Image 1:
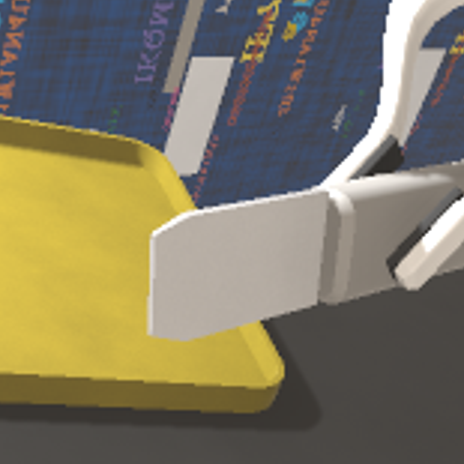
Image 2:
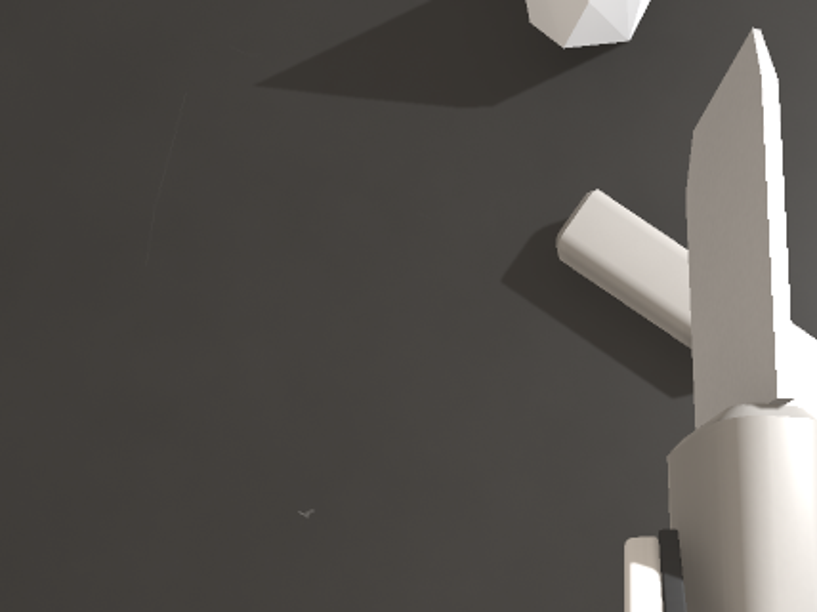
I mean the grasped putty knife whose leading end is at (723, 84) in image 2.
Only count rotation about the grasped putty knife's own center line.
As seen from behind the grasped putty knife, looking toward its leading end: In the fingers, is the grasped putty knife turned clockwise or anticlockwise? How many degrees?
clockwise, 19°

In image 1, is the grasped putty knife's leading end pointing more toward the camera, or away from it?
toward

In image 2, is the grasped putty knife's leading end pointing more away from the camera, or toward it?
away

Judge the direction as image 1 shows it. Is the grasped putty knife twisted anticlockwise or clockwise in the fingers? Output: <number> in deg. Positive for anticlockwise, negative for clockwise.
19

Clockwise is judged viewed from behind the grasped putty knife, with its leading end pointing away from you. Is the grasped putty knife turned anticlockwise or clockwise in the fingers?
clockwise

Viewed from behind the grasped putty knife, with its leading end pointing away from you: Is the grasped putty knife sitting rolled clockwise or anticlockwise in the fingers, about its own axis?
clockwise
